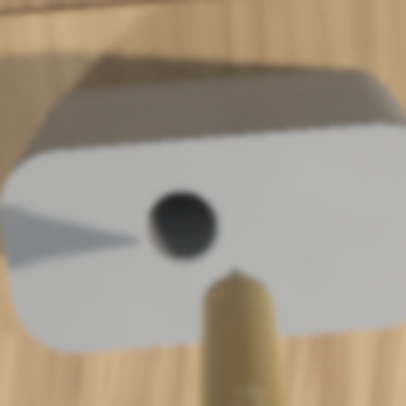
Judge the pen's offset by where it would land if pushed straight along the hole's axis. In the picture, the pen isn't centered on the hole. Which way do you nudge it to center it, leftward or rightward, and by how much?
Leftward, 8 mm
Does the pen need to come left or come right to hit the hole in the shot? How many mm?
Left, 8 mm
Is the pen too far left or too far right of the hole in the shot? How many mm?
Right, 8 mm
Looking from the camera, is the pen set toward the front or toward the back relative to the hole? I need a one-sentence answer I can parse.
It is set toward the back.
